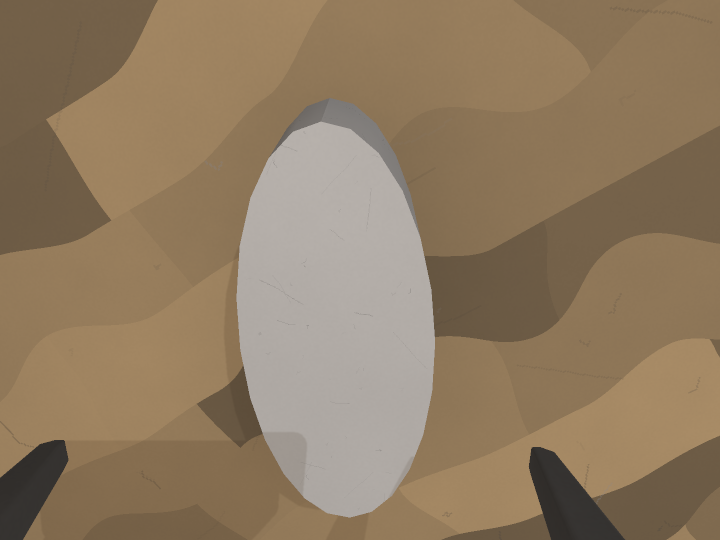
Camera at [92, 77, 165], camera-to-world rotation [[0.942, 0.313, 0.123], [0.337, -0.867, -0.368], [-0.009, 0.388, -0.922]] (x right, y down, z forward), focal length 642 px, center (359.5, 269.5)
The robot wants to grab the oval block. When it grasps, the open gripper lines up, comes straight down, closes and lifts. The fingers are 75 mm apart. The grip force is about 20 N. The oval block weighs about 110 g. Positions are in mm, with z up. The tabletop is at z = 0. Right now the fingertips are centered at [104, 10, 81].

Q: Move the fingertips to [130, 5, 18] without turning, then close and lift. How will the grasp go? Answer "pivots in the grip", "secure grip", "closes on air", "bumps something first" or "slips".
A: bumps something first

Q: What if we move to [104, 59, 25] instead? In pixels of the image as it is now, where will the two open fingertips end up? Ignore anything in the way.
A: [217, 106] and [567, 111]

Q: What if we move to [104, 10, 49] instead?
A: [131, 351] and [493, 356]
